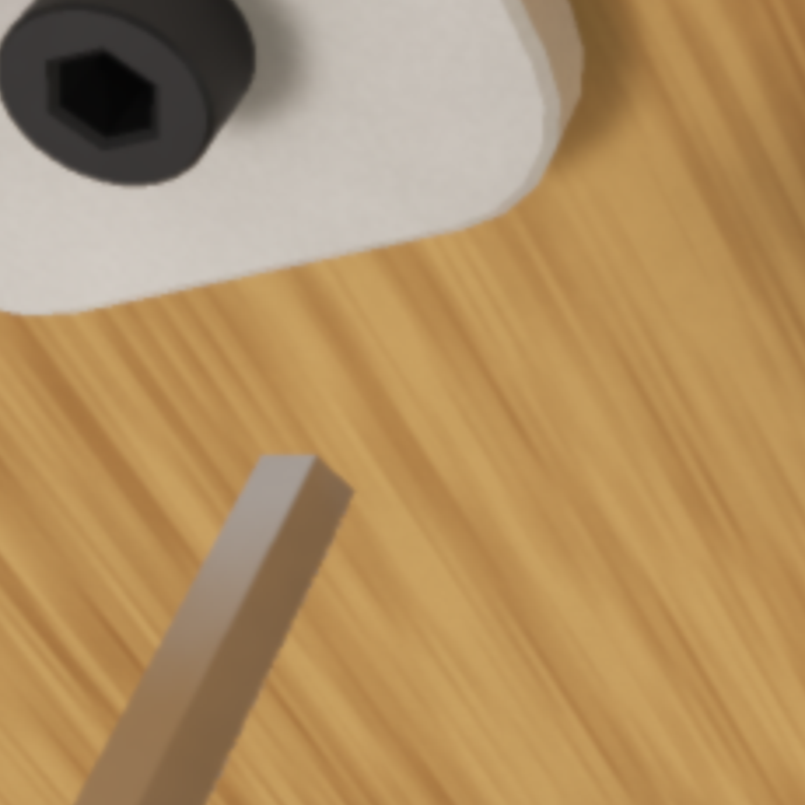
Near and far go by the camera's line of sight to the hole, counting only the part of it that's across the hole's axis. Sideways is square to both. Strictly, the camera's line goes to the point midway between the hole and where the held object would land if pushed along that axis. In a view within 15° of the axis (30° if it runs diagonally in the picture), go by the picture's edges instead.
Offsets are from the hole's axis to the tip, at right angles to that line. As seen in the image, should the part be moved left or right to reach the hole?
Left
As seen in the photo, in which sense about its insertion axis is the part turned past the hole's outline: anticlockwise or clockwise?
clockwise
